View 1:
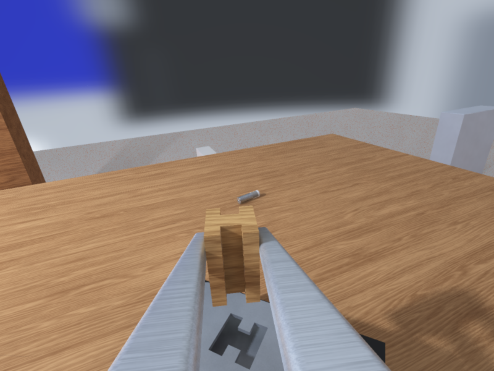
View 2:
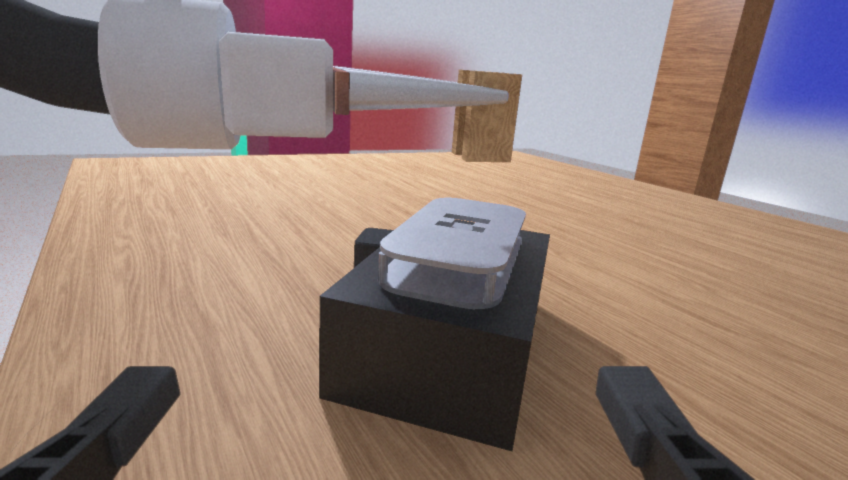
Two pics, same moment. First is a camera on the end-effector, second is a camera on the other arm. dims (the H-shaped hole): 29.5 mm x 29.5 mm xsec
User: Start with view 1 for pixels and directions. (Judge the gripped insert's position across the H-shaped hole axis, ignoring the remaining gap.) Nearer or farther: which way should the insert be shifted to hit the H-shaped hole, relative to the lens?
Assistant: Nearer
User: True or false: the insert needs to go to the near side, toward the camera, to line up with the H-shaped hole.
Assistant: True
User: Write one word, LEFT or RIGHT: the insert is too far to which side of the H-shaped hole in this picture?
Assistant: RIGHT
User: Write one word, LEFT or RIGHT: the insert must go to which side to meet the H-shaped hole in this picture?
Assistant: LEFT
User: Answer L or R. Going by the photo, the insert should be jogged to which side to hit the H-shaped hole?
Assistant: L
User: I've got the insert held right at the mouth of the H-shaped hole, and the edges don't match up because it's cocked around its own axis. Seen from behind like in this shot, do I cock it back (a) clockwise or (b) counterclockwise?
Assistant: a
